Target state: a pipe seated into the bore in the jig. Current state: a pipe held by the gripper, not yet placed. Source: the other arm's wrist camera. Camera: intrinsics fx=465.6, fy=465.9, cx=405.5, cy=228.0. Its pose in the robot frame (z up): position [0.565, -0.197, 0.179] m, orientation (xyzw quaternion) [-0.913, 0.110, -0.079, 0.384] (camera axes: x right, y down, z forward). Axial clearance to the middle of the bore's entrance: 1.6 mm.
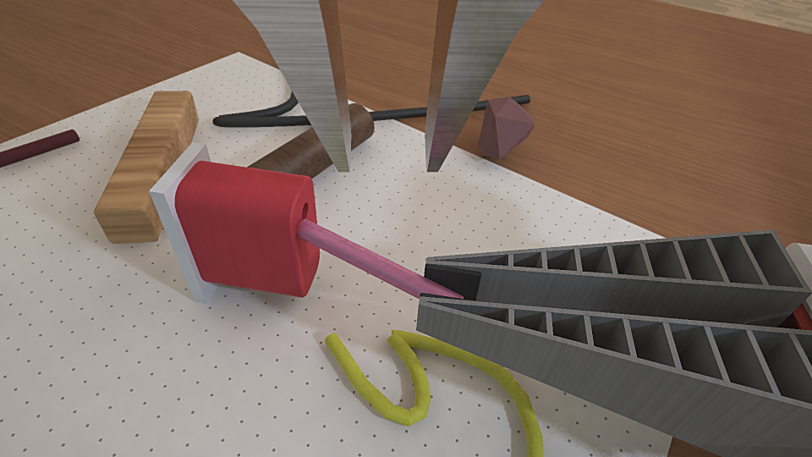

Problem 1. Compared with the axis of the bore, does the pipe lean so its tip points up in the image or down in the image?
Up

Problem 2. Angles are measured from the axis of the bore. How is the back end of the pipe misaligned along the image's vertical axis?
Tilted down

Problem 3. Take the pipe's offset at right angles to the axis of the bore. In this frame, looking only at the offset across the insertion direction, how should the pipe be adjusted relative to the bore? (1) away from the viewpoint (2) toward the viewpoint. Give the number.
1

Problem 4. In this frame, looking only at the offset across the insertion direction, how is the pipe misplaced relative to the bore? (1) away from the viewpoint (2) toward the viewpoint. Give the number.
2

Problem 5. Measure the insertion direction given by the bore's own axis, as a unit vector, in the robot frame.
[-0.91, 0.41, 0.00]

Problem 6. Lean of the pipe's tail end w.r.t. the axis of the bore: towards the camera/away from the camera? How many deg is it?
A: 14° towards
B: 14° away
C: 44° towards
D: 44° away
A

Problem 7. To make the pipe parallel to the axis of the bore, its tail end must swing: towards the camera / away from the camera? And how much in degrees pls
14° away

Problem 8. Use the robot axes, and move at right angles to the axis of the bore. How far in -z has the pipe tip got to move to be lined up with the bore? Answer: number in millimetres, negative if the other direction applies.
0

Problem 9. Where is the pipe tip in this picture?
(302, 228)

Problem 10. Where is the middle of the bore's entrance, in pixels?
(305, 212)

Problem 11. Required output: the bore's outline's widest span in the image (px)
20

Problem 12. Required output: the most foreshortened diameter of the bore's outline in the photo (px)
6

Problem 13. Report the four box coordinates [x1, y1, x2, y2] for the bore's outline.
[302, 202, 308, 222]

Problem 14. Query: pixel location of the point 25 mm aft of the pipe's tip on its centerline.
(355, 254)

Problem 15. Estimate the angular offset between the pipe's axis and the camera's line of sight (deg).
61

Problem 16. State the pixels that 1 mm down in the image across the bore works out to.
2.5

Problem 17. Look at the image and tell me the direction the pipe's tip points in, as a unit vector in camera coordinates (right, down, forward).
[-0.86, -0.40, 0.31]

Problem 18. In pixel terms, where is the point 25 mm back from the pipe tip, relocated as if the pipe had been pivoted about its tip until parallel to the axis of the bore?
(364, 237)

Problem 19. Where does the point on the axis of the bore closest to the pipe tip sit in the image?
(309, 213)

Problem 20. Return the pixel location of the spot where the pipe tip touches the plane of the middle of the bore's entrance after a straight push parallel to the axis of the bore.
(298, 227)
